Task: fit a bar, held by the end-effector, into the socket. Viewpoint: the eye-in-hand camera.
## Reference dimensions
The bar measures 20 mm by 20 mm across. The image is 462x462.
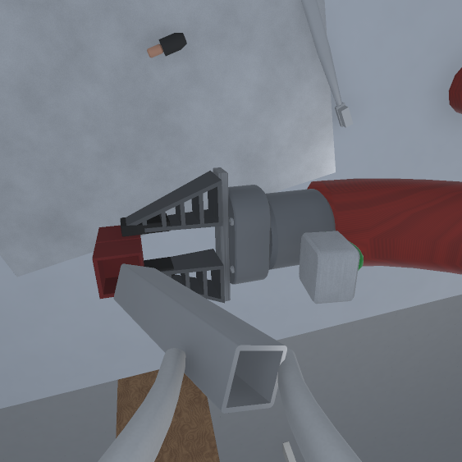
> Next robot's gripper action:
Swing the bar's rear end 18 degrees to the left and 13 degrees further from the camera, pivoting on its tip. Twist it 22 degrees anticlockwise, as seen from its rear end. Move the bar 8.1 mm to the left and 0.7 mm nearer to the camera. Then guide it straight in.
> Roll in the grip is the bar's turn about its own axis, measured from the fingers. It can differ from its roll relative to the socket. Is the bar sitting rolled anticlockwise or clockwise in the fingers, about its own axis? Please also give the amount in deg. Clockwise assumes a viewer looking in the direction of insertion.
clockwise, 16 degrees
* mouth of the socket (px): (120, 276)
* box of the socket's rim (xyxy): [97, 257, 141, 295]
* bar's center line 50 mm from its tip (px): (173, 313)
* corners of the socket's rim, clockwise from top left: (97, 261), (137, 257), (141, 290), (103, 295)
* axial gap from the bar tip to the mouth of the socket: 7.3 mm
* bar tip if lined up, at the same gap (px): (119, 282)
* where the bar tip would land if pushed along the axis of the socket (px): (135, 277)
